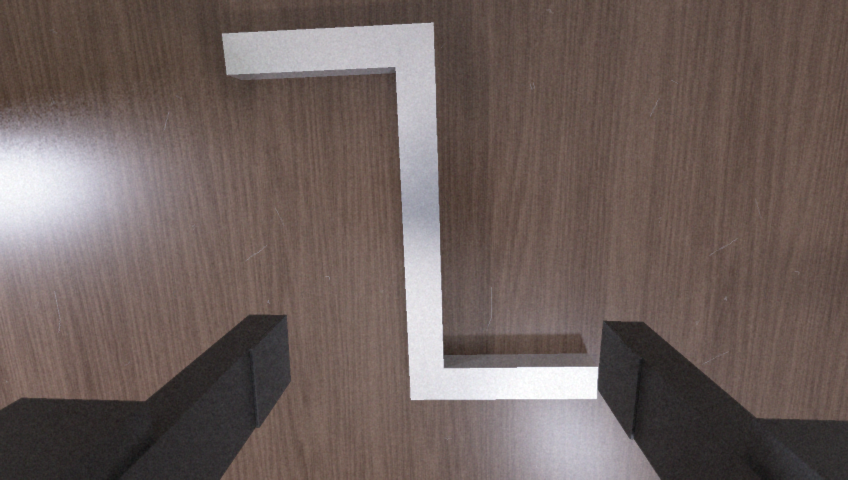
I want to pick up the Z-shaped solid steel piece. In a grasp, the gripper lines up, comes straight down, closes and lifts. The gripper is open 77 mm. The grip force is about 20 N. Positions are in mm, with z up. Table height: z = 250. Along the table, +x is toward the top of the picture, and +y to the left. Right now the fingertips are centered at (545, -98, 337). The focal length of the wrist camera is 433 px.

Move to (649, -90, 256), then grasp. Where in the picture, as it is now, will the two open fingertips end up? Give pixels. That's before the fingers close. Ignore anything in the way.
(325, 8) and (525, 5)

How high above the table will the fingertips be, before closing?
6 mm

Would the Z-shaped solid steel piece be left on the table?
Yes
